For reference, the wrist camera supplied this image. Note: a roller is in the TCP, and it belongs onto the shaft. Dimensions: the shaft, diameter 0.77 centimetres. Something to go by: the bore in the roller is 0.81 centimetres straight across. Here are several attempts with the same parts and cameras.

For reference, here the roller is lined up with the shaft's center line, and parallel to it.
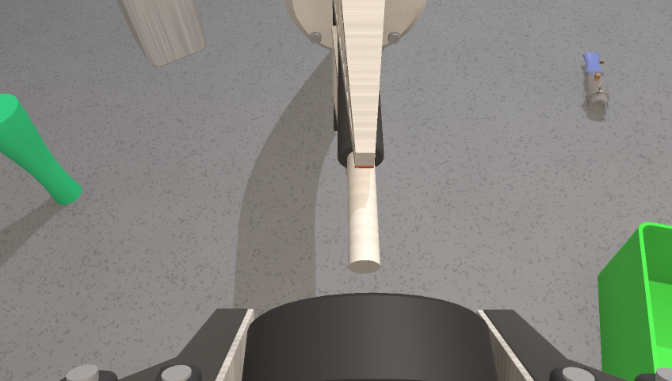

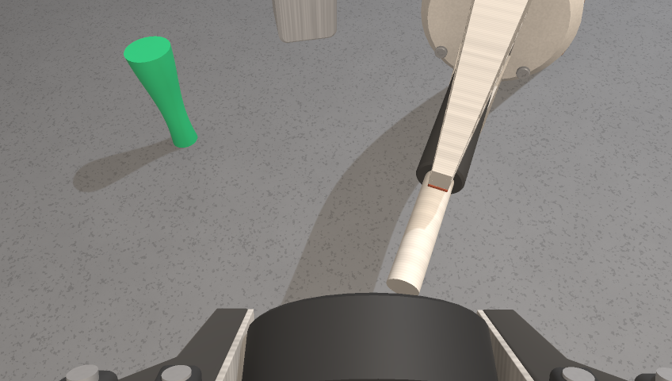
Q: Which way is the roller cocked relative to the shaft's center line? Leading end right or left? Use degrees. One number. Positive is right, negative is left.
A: -22
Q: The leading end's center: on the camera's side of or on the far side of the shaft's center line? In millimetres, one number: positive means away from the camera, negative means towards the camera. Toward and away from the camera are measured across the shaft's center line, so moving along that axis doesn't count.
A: +3.5
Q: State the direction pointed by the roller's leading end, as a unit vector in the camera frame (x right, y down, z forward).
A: [0.01, -0.83, 0.55]
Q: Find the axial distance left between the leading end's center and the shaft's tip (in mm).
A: 11.7 mm

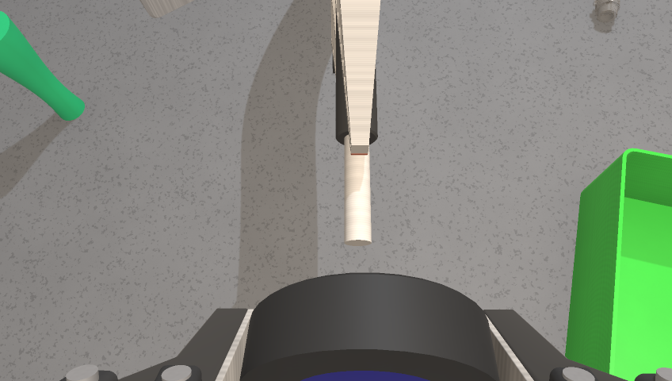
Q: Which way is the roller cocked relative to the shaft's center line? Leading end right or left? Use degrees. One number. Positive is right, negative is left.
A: +1
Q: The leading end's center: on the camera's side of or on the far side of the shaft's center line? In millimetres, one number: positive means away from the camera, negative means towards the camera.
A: -20.9
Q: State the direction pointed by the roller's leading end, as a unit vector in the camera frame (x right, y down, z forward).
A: [0.04, -0.76, 0.65]
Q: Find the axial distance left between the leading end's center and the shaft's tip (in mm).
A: 24.4 mm

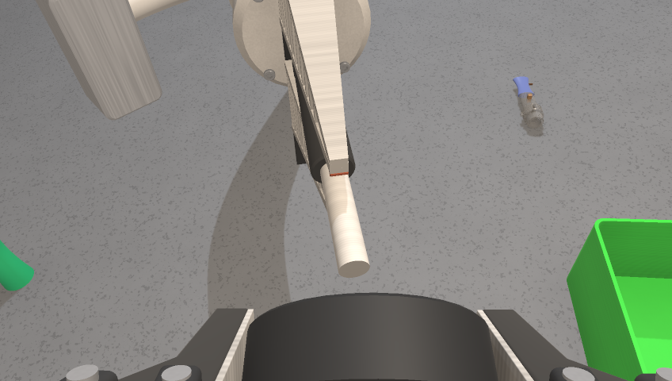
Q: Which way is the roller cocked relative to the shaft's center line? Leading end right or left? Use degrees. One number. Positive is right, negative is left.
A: +10
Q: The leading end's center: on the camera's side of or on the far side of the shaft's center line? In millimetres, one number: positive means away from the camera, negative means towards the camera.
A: +1.3
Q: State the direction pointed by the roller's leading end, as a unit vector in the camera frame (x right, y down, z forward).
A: [0.01, -0.83, 0.55]
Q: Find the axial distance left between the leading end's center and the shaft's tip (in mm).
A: 15.6 mm

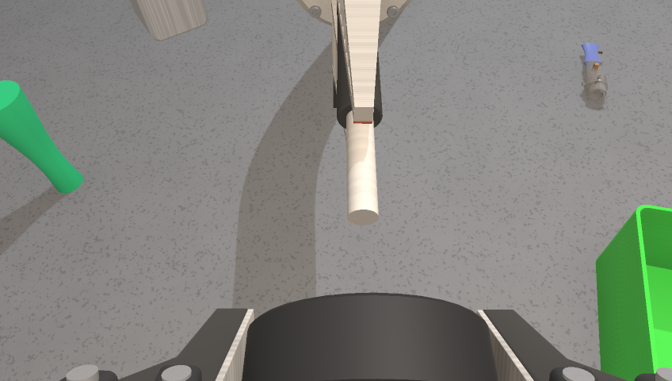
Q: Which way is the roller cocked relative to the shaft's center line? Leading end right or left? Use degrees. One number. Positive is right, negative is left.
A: 0
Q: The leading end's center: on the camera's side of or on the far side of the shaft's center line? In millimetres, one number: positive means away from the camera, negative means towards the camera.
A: +4.5
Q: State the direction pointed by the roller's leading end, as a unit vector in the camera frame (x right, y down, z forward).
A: [0.01, -0.83, 0.55]
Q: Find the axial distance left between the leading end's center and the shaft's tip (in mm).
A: 26.8 mm

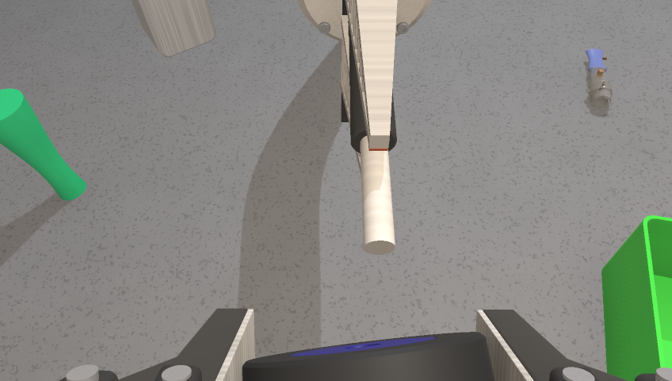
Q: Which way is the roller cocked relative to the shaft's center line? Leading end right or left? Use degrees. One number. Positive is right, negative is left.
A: -6
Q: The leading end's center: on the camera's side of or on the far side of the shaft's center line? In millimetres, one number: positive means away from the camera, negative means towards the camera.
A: +1.4
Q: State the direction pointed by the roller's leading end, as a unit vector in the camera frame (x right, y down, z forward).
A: [-0.12, -0.95, 0.29]
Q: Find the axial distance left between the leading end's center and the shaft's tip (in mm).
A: 22.6 mm

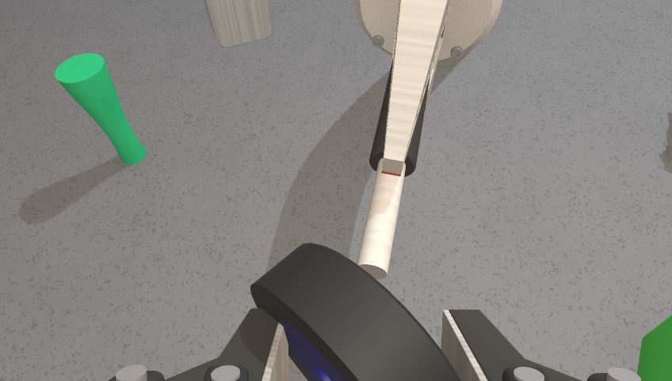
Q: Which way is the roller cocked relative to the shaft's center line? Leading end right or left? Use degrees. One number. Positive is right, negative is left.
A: +34
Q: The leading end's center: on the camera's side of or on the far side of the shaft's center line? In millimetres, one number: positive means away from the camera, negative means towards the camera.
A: -0.2
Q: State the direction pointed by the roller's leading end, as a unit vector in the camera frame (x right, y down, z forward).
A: [0.72, -0.56, 0.40]
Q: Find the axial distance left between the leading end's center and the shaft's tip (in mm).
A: 14.4 mm

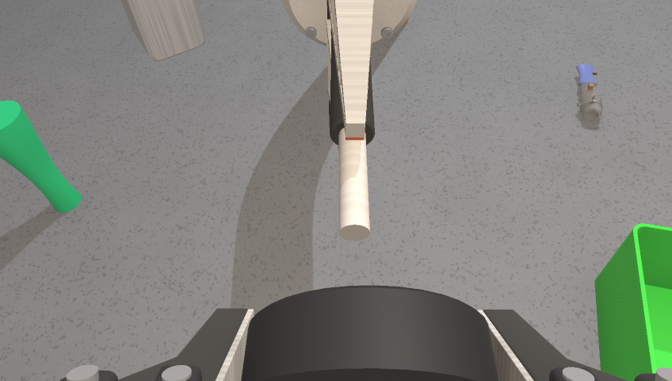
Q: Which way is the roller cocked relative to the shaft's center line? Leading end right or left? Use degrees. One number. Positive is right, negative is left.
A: +1
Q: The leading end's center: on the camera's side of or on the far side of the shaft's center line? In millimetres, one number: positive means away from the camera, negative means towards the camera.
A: +3.5
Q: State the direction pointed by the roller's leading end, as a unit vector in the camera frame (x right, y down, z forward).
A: [0.02, -0.81, 0.59]
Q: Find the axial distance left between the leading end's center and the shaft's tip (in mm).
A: 23.3 mm
